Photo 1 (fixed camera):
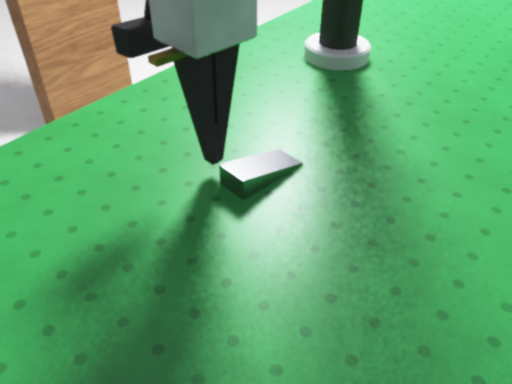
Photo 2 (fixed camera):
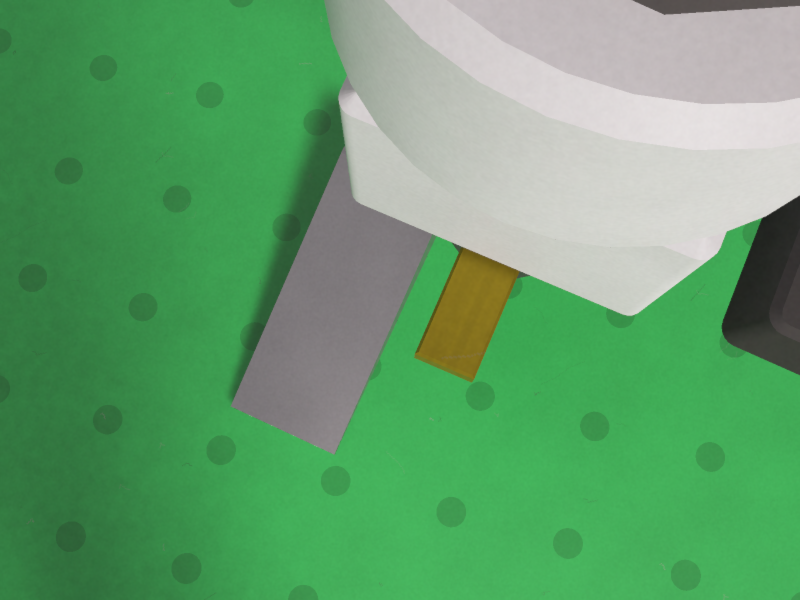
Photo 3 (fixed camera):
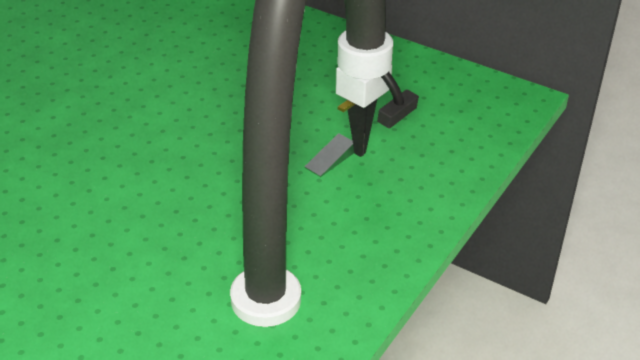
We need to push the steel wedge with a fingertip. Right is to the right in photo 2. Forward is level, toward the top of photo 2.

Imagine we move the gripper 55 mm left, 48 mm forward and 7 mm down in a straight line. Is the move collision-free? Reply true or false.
false
